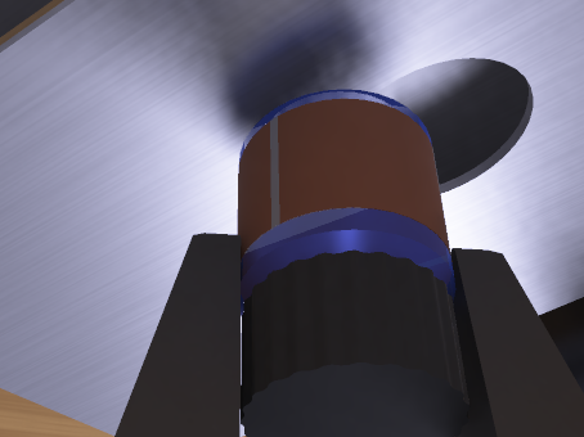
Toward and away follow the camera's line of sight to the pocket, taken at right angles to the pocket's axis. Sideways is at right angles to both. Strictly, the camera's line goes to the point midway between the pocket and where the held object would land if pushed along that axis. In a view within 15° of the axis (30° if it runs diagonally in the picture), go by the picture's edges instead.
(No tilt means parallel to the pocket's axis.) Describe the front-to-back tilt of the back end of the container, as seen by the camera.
Leaning toward the camera

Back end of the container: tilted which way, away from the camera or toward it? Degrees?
Toward the camera, 8°

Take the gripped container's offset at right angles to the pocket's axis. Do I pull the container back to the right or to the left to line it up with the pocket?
right

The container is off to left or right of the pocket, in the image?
Left

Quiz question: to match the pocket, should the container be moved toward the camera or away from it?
Away from it

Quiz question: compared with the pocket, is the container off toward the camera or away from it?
Toward it

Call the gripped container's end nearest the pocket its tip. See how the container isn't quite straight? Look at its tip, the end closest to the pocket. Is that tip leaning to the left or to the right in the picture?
Right

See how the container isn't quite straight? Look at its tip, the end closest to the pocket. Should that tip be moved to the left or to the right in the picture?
Left
